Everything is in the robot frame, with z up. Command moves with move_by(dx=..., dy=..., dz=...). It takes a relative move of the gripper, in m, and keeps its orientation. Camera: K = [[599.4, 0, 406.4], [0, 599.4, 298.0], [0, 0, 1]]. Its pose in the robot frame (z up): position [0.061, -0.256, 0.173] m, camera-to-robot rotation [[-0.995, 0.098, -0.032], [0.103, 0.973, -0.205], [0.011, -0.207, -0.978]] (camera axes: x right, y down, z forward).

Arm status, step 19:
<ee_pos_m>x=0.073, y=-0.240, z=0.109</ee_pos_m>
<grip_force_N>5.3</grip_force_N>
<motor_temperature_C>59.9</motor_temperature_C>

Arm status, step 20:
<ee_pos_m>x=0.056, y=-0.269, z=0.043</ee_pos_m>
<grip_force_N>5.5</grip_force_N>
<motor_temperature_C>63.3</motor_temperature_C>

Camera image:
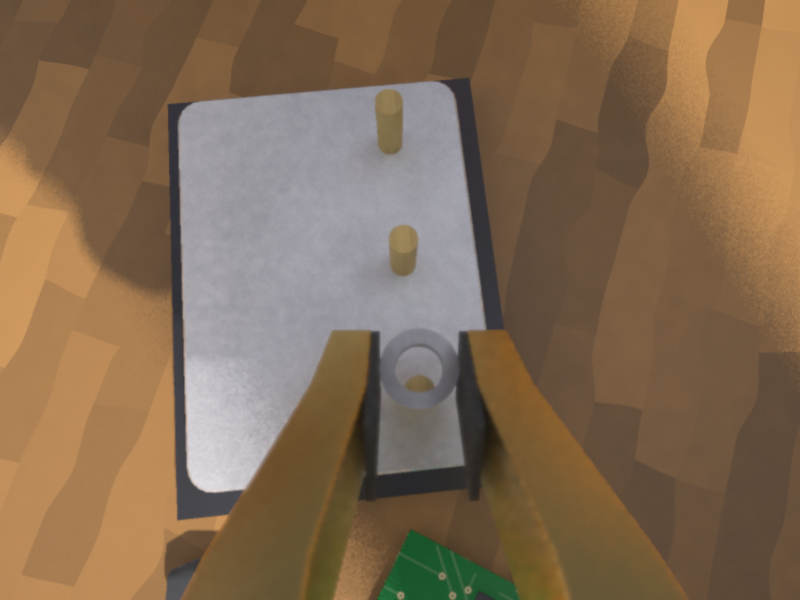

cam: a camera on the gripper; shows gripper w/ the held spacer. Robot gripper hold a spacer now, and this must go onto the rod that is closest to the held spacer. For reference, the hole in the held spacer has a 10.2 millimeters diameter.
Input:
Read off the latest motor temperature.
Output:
63.3 C
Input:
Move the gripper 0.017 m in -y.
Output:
move_by(dx=0.000, dy=-0.017, dz=0.000)
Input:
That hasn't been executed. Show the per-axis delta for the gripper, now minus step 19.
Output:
x=-0.017, y=-0.029, z=-0.066
